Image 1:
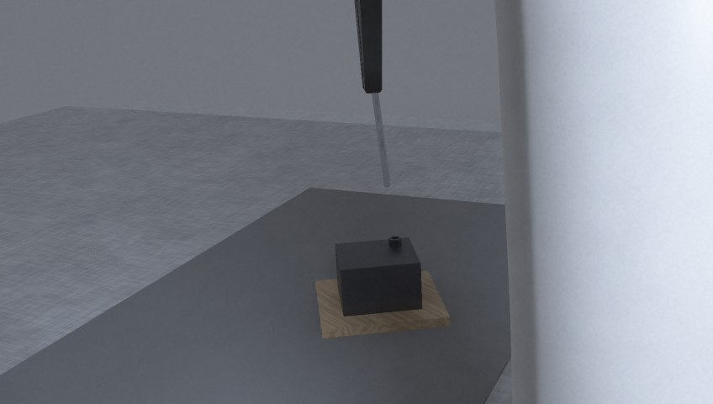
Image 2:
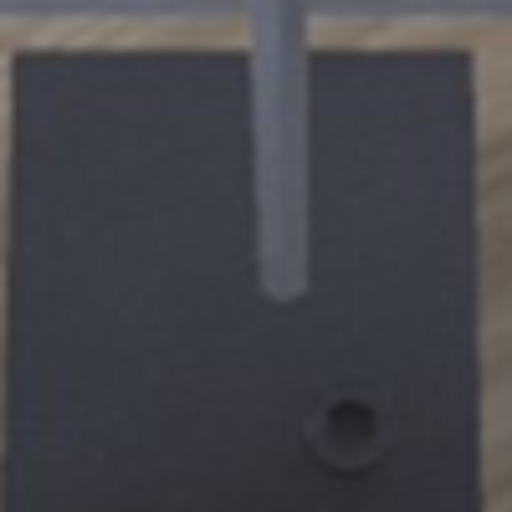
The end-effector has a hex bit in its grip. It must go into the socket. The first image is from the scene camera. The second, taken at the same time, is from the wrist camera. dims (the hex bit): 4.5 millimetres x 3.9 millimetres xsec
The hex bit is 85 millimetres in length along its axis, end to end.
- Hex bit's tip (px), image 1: (387, 186)
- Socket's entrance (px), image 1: (395, 237)
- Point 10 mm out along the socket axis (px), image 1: (394, 224)
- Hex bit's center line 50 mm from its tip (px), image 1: (377, 112)
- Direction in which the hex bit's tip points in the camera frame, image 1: [0.14, 0.94, 0.32]
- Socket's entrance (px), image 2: (350, 423)
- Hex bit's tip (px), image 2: (283, 278)
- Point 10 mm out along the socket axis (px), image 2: (352, 401)
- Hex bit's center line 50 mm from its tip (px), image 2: (279, 42)
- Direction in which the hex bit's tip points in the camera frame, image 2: [0.01, 0.35, 0.94]
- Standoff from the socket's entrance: 39.5 mm
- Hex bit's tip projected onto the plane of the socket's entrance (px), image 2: (282, 379)
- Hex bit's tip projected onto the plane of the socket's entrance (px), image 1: (390, 241)
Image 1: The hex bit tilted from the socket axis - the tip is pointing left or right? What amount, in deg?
Right, 4.7°
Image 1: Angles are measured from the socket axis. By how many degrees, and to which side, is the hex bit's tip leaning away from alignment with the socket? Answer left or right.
4.7 degrees, right
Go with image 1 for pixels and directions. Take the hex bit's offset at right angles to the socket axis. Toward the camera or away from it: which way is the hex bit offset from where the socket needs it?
Toward
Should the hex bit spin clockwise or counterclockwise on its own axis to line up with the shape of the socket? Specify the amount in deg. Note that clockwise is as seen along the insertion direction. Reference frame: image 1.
0.0°
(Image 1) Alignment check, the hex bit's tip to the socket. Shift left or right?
Right
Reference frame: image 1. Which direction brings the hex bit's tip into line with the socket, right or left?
Right
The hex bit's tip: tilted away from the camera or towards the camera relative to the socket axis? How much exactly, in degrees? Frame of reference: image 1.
Away, 1.1°
